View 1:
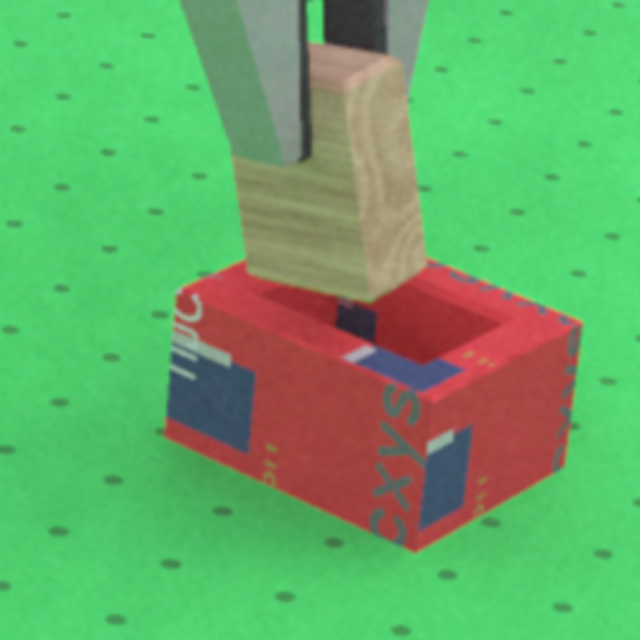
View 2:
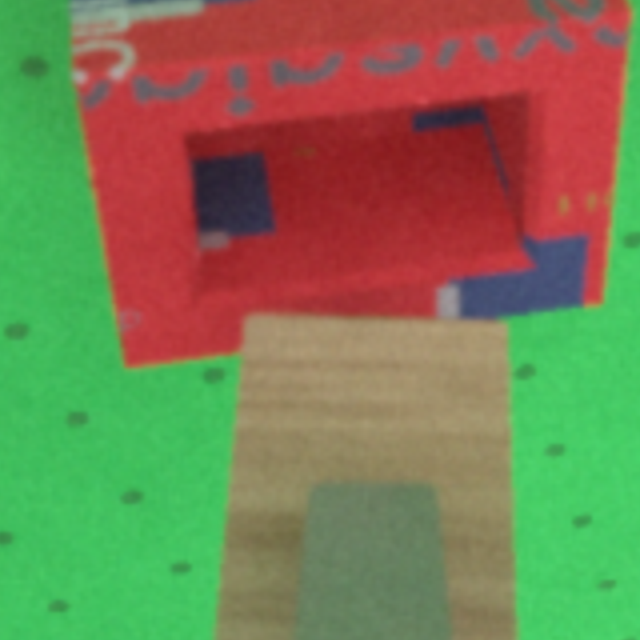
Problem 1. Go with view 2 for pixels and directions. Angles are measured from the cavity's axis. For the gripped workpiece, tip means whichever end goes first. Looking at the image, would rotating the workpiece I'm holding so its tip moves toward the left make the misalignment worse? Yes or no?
No
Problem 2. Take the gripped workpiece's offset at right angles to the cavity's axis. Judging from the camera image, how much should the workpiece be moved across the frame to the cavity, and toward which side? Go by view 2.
1 mm toward the right
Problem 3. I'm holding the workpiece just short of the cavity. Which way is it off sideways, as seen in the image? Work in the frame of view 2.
Left.
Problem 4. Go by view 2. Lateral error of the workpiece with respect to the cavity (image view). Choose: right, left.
Left
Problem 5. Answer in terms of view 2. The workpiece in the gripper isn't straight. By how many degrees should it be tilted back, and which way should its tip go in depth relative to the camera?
5°, tip away from the camera
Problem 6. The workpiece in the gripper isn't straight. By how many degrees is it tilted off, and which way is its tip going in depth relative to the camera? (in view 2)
5°, tip toward the camera
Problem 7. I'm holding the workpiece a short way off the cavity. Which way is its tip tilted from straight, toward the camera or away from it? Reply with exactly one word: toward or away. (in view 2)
toward
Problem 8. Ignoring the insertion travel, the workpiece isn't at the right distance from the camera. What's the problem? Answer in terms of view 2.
It's too far from the camera.
